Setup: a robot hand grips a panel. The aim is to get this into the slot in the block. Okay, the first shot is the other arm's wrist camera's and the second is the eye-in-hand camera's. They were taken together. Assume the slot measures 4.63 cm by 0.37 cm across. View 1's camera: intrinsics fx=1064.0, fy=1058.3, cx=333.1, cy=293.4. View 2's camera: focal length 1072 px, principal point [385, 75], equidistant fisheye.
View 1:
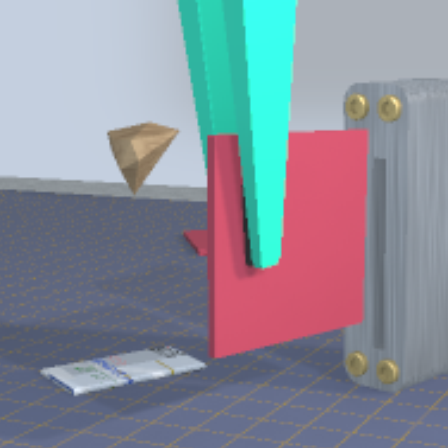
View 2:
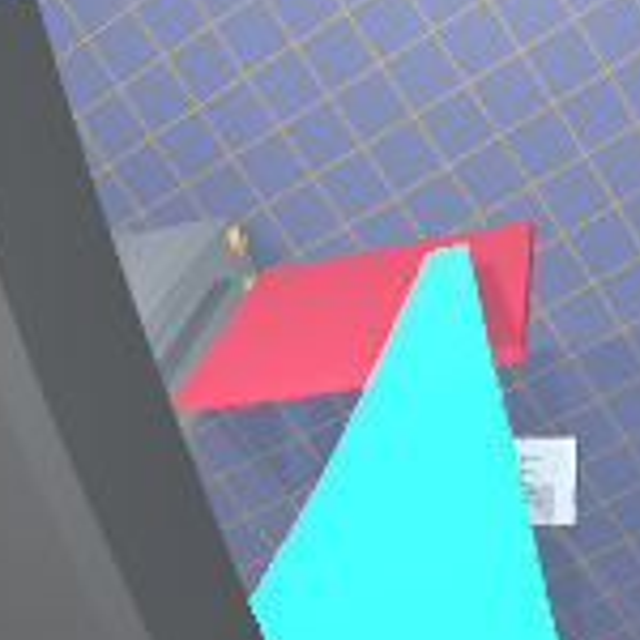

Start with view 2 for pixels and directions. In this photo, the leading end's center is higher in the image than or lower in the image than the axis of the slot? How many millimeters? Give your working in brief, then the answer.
Leading end at [223, 333], slot at [197, 321]
Gap along the axis ≈ 6.7 mm
Pushed straight in, it lands at [183, 340]
Its miss has a component of 16.1 px down in the image
Scale that way ≈ 6.39 px/mm
Offset = 16.1 / 6.39 = 2.5 mm
Answer: 2.5 mm lower

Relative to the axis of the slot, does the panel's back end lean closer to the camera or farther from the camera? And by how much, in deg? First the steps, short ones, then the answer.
If it were straight, the panel would be seen about 69° from end-on
It's seen about 67° from end-on
Its back end leans 69 - 67 = 2° closer to the camera, so its leading end points farther from the camera
Answer: 2° closer

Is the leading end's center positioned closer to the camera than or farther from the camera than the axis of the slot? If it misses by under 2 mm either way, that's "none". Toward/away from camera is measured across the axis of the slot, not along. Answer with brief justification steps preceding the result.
View 2: leading end at [223, 333], slot at [197, 321]
View 1: leading end at [362, 227], slot at [379, 255]
Let g be the gap along the axis, d the offset away from view 2's camera, and s the offset downward in view 2
s ≈ 2.5 mm
In view 2 it looks 3.5 mm out along the axis: 0.93 g + 0.38 d = 3.5
In view 1 it looks -7.3 mm across the axis (down is positive): 0.77 d - 0.63 s = -7.3
Solving: g = 6.8 mm, d = -7.4 mm
Answer: closer
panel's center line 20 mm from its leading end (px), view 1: [302, 235]
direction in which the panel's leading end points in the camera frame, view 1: [0.66, -0.14, 0.74]
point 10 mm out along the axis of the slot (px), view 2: [256, 310]
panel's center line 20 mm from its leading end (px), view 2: [349, 312]
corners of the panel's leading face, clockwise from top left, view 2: [260, 270], [264, 282], [176, 412], [171, 397]
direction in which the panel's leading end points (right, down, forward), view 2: [-0.95, 0.22, 0.20]
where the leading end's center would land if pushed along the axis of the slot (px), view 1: [380, 223]
